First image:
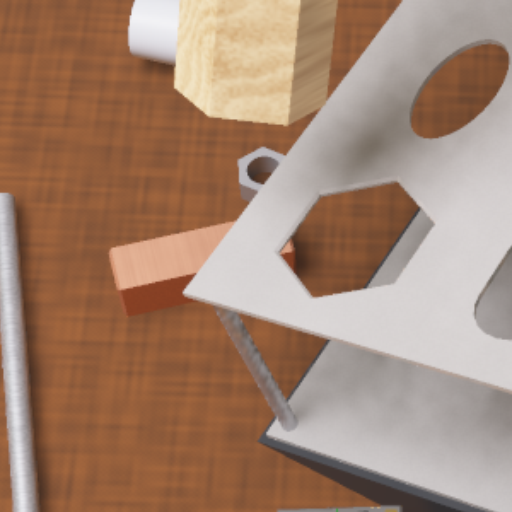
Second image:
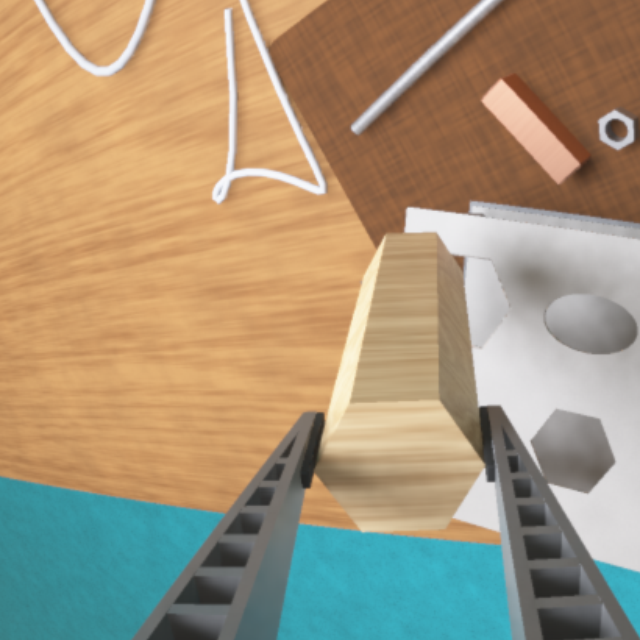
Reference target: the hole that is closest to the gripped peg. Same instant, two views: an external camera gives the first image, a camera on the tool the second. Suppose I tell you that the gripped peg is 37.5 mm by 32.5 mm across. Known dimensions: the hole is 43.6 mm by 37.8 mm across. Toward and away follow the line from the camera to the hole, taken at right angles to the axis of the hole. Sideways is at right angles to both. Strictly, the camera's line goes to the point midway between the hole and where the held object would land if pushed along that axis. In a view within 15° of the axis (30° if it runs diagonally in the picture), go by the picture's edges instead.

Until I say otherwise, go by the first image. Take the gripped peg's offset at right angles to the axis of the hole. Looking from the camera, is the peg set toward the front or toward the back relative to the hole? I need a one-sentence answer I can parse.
It is set toward the back.

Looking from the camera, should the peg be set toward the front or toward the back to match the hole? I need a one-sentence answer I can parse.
It should be set toward the front.

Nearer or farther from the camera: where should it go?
nearer

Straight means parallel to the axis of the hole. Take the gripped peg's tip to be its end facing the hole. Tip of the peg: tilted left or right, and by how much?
Left by 28.3°

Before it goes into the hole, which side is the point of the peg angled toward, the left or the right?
It's angled toward the left.

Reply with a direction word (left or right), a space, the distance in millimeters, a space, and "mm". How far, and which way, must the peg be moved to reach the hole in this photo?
right 9 mm

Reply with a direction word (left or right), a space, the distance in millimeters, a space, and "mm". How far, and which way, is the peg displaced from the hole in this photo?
left 9 mm

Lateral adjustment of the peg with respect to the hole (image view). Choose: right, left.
Right

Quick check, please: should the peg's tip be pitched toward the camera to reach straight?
No

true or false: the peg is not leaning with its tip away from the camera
true

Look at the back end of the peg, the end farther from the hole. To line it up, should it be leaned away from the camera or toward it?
Toward it

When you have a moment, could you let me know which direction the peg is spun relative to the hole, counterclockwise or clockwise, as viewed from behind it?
Counterclockwise

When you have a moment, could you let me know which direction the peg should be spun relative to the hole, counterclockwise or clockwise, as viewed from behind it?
Clockwise

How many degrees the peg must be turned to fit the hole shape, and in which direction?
5.3° clockwise
